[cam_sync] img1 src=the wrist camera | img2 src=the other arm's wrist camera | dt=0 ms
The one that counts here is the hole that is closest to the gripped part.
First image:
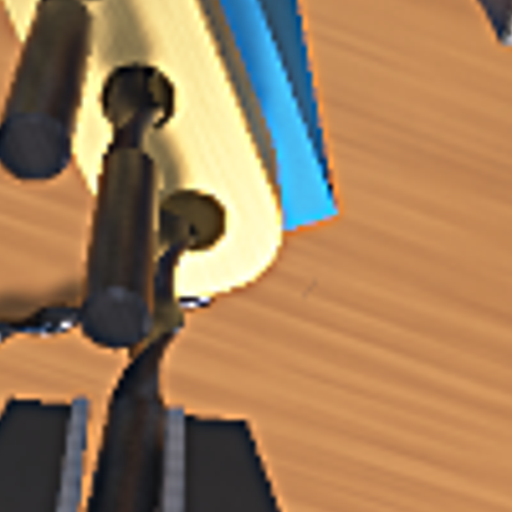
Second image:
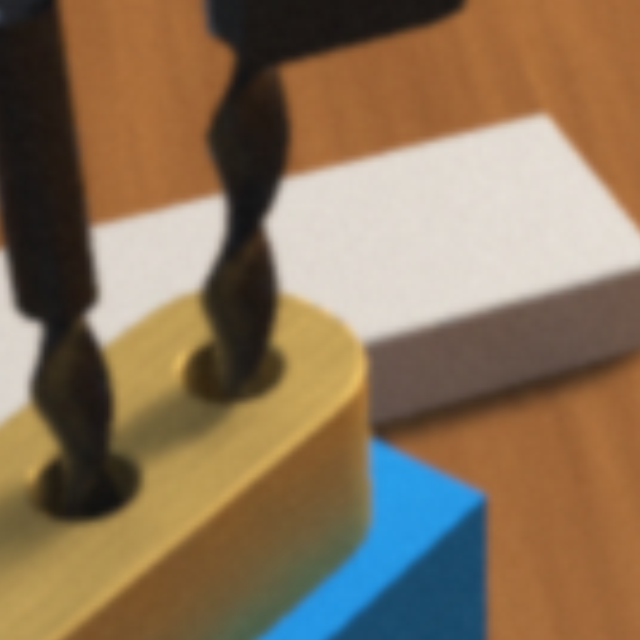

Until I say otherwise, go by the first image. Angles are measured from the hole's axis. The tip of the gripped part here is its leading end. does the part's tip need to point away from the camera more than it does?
yes
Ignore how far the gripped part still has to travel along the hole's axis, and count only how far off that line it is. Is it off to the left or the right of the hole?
left
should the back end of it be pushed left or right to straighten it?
right
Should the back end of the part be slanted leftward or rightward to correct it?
It should be slanted rightward.
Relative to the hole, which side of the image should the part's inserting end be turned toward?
Left
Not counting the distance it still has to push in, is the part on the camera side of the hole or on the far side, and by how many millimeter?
On the camera side, 0.7 mm.
